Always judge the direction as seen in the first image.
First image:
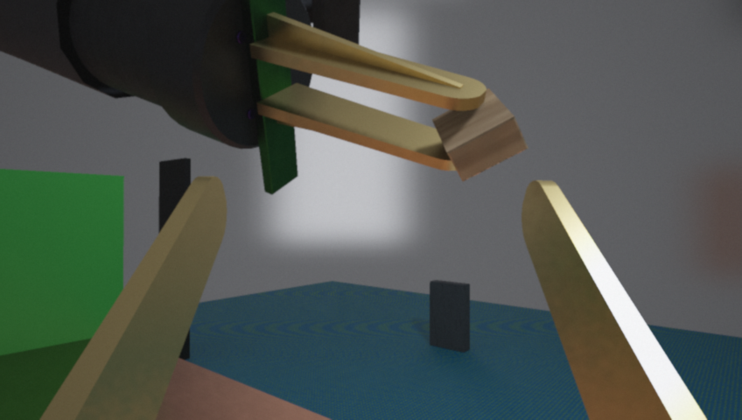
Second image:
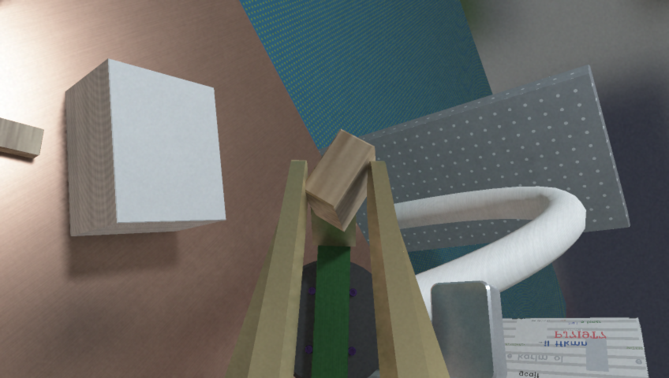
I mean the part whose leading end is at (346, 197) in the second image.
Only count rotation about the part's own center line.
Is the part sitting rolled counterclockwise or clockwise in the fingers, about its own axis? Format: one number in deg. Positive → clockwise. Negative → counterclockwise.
-32

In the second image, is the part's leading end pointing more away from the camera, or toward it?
away

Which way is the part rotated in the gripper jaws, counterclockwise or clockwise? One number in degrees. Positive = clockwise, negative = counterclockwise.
-32
